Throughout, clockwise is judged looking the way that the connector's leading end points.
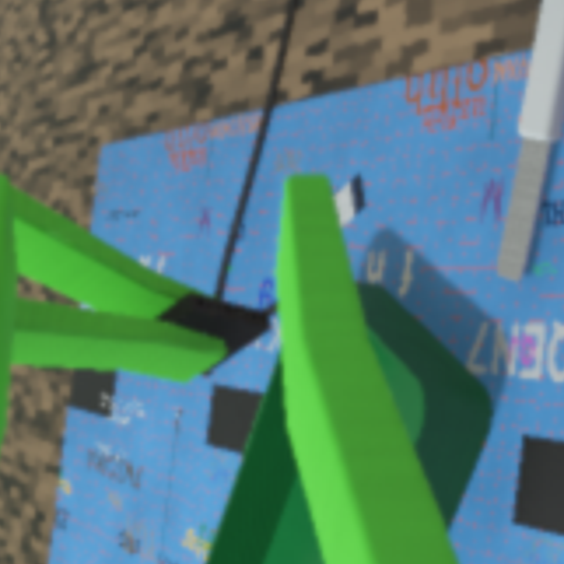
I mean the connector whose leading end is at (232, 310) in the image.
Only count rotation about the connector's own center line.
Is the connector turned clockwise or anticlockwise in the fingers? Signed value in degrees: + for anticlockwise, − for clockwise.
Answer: -5
